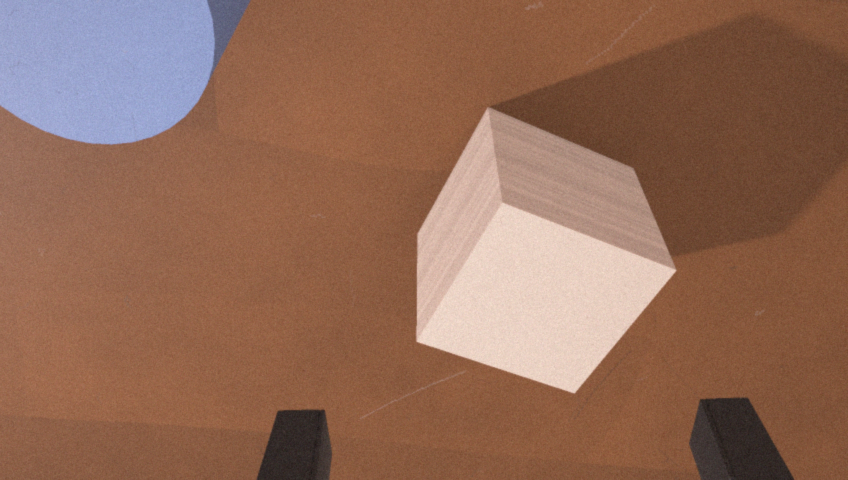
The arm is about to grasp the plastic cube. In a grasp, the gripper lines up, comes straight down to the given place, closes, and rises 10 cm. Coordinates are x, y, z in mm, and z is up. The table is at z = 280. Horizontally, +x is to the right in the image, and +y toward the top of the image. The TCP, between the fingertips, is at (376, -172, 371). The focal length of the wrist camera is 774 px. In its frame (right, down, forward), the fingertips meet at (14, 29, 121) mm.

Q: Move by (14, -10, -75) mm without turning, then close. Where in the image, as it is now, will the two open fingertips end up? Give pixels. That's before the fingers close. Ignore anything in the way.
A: (420, 211) and (656, 204)

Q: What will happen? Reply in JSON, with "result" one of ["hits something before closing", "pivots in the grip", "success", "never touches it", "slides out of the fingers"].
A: {"result": "success"}
